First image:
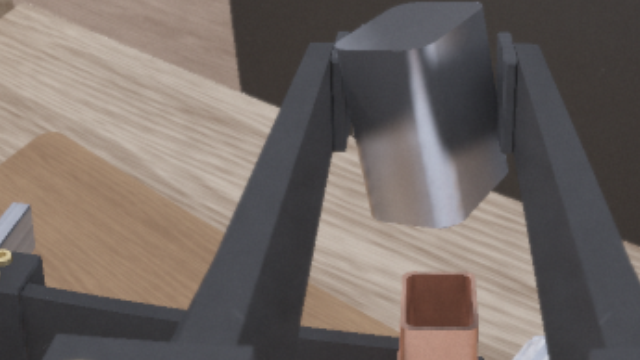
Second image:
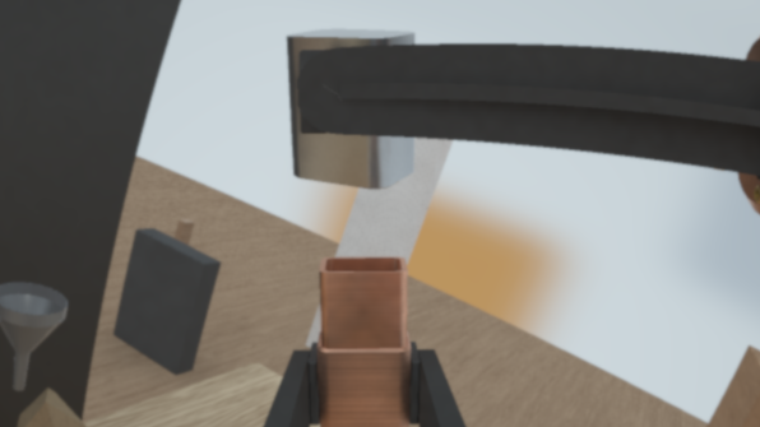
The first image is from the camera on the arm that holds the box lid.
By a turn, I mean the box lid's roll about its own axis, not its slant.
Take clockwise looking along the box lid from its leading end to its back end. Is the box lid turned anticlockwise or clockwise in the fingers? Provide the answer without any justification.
anticlockwise
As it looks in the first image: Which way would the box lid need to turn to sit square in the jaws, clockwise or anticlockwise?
anticlockwise
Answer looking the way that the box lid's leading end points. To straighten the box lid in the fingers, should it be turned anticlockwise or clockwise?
anticlockwise
